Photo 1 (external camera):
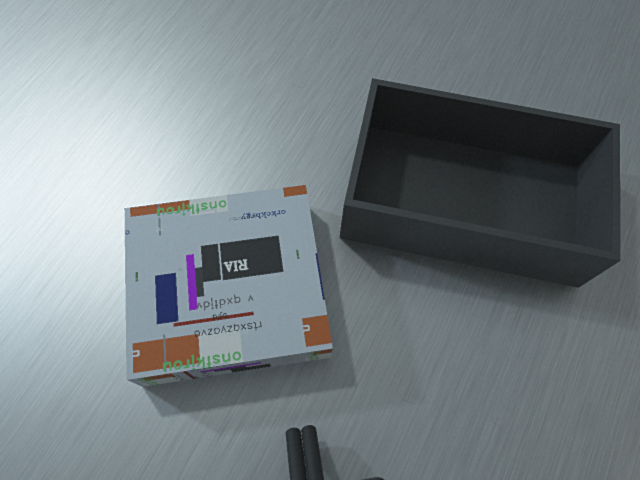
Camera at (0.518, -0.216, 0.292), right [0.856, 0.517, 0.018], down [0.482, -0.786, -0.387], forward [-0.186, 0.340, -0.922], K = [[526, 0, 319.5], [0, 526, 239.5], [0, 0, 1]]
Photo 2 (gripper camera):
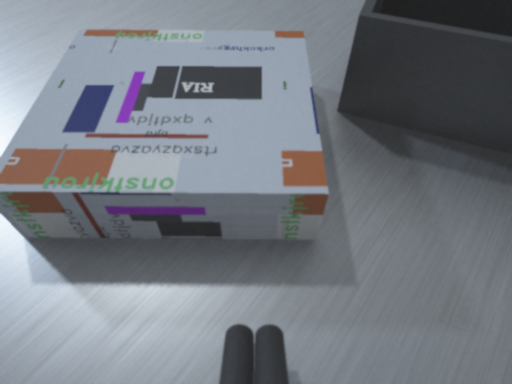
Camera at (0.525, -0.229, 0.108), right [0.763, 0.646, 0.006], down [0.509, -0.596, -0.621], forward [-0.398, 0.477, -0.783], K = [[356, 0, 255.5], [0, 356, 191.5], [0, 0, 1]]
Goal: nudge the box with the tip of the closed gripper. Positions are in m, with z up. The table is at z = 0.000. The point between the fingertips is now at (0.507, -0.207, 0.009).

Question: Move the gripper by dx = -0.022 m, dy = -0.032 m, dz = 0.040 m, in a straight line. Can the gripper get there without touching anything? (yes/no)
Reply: yes
